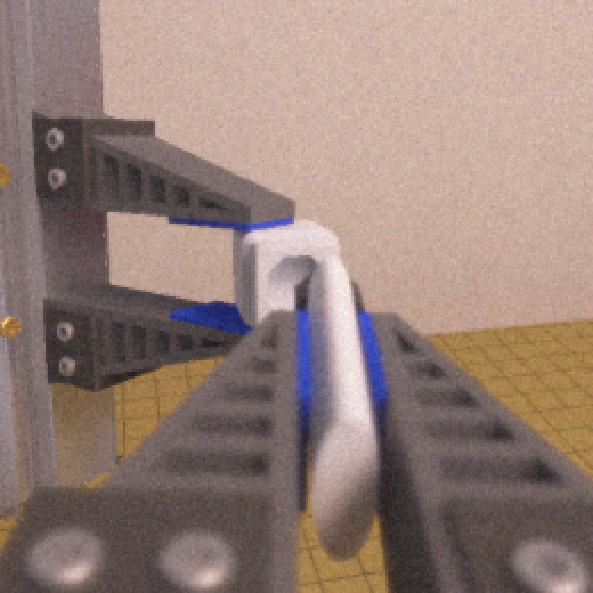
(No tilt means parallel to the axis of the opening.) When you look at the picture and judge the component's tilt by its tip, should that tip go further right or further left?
The tip should go further left.
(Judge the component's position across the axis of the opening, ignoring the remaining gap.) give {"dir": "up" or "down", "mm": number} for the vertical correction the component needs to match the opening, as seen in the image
{"dir": "down", "mm": 2.8}
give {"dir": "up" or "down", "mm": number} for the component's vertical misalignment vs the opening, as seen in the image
{"dir": "up", "mm": 2.8}
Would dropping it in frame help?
Yes
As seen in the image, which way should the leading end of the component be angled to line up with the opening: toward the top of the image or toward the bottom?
bottom
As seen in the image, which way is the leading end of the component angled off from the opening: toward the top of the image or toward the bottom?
top
